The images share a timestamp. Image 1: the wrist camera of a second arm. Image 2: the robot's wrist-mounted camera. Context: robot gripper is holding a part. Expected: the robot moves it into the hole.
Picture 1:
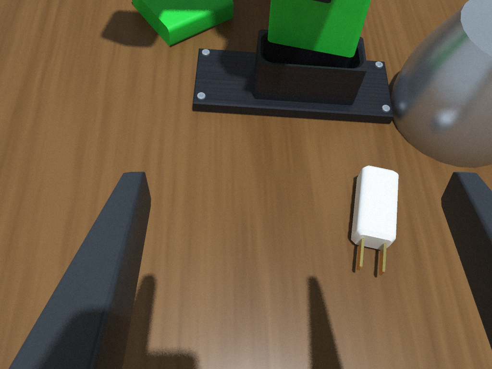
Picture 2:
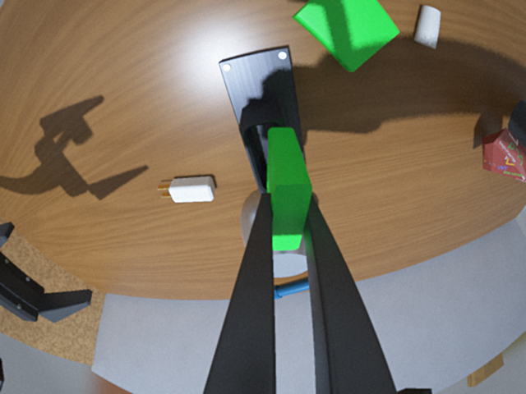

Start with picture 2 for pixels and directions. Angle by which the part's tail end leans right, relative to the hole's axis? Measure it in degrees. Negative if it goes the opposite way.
0.7
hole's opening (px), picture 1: (312, 49)
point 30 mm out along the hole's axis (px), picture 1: (321, 11)
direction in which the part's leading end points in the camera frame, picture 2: [-0.03, -0.70, 0.71]
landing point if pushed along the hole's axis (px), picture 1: (311, 42)
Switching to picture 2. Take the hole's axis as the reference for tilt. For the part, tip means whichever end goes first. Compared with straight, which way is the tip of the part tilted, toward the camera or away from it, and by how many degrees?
Away from the camera, 2.5°
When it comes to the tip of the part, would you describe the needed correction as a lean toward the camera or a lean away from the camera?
Toward
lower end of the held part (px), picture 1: (312, 40)
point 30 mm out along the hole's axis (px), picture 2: (272, 190)
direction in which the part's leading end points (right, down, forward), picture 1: [-0.03, 0.52, 0.86]
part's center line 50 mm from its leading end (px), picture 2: (287, 212)
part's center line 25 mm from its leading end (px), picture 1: (318, 7)
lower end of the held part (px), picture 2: (279, 161)
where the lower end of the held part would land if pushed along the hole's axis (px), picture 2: (279, 160)
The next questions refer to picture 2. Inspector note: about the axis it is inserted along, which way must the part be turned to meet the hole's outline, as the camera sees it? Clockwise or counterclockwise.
counterclockwise
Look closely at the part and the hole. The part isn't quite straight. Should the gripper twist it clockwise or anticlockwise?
anticlockwise
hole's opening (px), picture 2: (270, 162)
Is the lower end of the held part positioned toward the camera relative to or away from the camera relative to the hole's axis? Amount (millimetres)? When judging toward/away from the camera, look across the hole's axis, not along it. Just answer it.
toward, 0.5 mm
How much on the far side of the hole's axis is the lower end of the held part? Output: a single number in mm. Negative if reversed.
-0.5
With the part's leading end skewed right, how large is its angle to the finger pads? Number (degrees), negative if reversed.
-1.7
